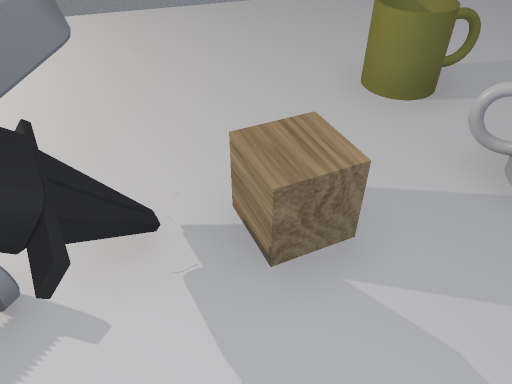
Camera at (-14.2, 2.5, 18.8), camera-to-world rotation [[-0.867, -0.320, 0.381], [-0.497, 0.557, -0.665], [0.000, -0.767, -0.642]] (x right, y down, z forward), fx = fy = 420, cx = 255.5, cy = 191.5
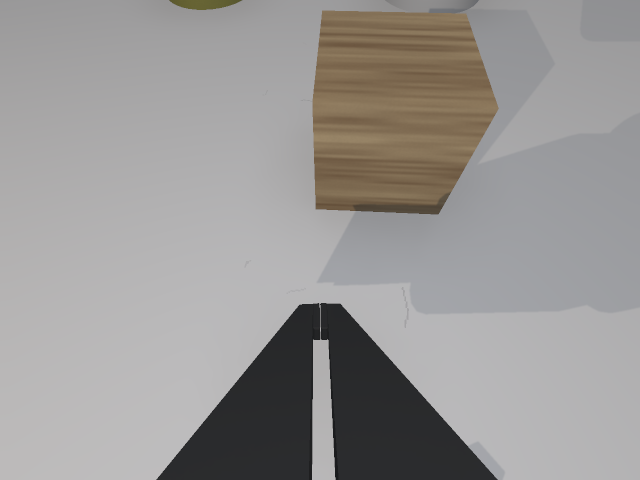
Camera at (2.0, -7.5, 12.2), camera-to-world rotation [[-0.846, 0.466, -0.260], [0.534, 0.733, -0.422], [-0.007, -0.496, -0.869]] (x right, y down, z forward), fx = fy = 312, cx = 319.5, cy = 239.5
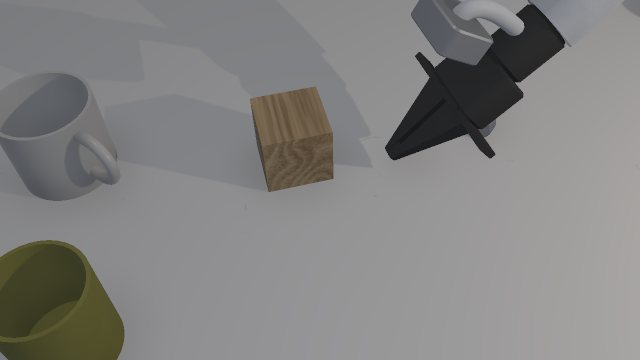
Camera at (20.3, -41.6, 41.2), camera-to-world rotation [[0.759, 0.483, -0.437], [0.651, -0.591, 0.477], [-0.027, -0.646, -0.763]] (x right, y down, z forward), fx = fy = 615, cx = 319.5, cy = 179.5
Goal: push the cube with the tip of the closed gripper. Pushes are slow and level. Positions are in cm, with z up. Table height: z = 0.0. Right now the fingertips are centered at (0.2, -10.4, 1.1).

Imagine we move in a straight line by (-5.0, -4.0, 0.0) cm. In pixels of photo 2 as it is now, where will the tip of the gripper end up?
(365, 179)

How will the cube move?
It slides along with almost no turn.

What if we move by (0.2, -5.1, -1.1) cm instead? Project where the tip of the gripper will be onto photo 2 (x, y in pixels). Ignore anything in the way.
(258, 226)

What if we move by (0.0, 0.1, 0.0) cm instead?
(321, 310)

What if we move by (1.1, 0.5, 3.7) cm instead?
(292, 300)

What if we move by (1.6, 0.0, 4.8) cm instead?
(256, 279)
